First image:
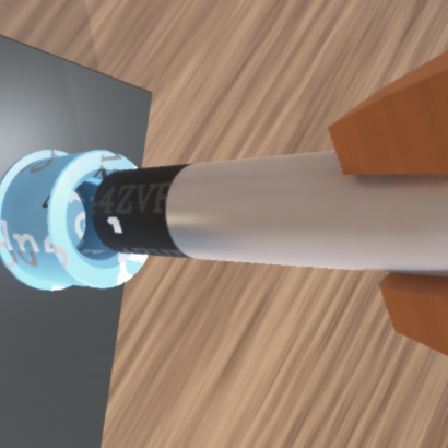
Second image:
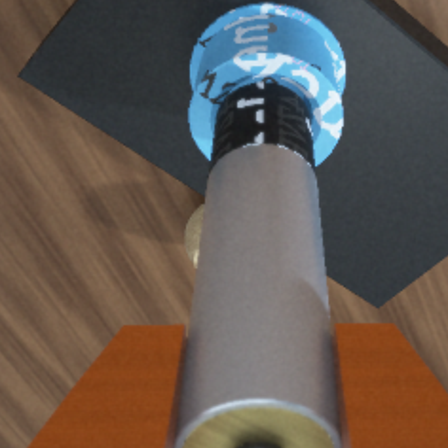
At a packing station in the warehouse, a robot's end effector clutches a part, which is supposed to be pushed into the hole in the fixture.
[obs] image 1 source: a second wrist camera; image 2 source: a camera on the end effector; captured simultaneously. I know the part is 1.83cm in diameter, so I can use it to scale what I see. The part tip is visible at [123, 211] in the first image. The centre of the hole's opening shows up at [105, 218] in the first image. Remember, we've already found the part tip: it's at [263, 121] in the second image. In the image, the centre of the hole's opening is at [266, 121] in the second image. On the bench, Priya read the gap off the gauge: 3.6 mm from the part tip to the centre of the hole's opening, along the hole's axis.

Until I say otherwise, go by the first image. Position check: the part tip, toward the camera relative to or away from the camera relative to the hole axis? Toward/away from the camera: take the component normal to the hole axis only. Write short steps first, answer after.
The first image: tip at [123, 211], hole at [105, 218]
The second image: tip at [263, 121], hole at [266, 121]
Let g be the gap along the axis, d the offset away from the first image's camera, and s the offset downward in the first image
s ≈ -1.5 mm
In the first image it looks 3.8 mm out along the axis: 0.67 g + 0.74 d + 0.01 s = 3.8
In the second image it looks 0.0 mm out along the axis: 0.55 g - 0.75 d + 0.36 s = 0.0
Solving: g = 3.6 mm, d = 1.9 mm
Final answer: Away

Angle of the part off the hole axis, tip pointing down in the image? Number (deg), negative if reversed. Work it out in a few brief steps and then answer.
Tip at [123, 211]
50 mm back along its center line: [373, 209]
If it were straight, that would be at [371, 203]
The difference has a component of 5.6 px down in the image
At about 6.78 px/mm, that's 5.6 / 6.78 = 0.8 mm
Its tail end leans asin(0.8 / 50) = 1° that way, so its tip points up in the image
Final answer: -1

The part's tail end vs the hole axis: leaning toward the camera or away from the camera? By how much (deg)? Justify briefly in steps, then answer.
Tip at [123, 211]
50 mm back along its center line: [373, 209]
If it were straight, that would be at [371, 203]
The difference has a component of 2.0 px away from the camera
At about 4.17 px/mm, that's 2.0 / 4.17 = 0.5 mm
Its tail end leans asin(0.5 / 50) = 1° that way, so its tip points toward the camera
Final answer: Away, 1 degree

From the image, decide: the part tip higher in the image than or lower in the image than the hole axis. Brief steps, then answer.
Tip at [123, 211], hole at [105, 218]
Gap along the axis ≈ 3.6 mm
Pushed straight in, it lands at [111, 212]
Its miss has a component of 6.6 px up in the image
Scale that way ≈ 4.48 px/mm
Offset = 6.6 / 4.48 = 1.5 mm
Final answer: Higher
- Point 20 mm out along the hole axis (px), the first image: [178, 217]
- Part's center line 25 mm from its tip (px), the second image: [262, 208]
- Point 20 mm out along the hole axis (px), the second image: [263, 185]
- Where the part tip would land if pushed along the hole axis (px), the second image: [263, 111]
